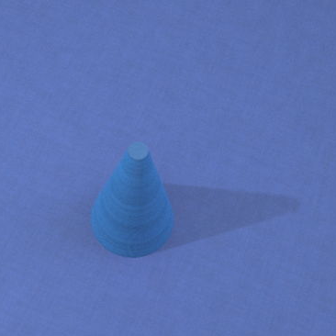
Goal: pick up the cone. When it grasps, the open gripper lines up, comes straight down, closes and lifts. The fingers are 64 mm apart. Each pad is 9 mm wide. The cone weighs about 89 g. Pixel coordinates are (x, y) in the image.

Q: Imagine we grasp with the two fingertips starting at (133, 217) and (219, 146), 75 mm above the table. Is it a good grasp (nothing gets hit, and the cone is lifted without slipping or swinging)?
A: No.
